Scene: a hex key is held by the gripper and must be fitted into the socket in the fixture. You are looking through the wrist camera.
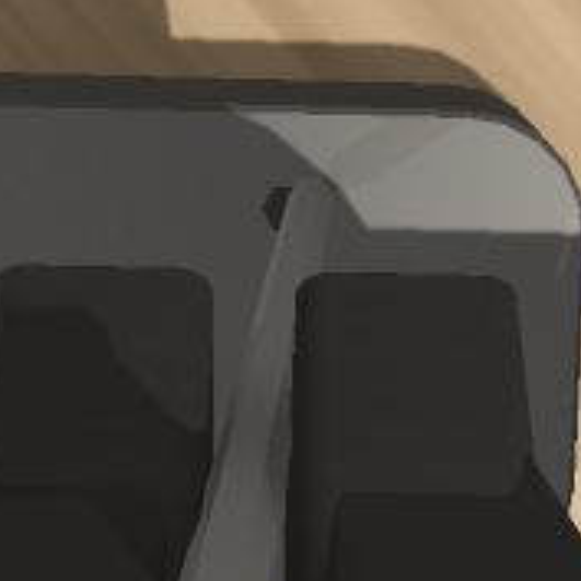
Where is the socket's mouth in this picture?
[286, 208]
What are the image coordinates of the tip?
[311, 195]
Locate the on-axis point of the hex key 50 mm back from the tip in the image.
[260, 420]
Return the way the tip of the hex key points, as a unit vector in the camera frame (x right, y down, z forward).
[0.06, -0.15, 0.99]
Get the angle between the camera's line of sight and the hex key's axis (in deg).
12°
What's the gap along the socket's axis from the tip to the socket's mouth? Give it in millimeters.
Can't tell exactly from nearly end-on: probably 0 to 12 mm. A look from the side would help.
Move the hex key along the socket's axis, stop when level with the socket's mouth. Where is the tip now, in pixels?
[310, 192]
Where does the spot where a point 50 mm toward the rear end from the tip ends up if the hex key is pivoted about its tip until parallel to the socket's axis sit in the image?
[338, 421]
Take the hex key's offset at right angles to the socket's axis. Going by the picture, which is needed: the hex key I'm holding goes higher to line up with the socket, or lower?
lower
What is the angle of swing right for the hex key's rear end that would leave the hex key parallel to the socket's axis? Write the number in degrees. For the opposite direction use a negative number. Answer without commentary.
+4
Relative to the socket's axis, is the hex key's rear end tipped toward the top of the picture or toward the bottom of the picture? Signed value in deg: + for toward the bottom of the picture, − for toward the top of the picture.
0
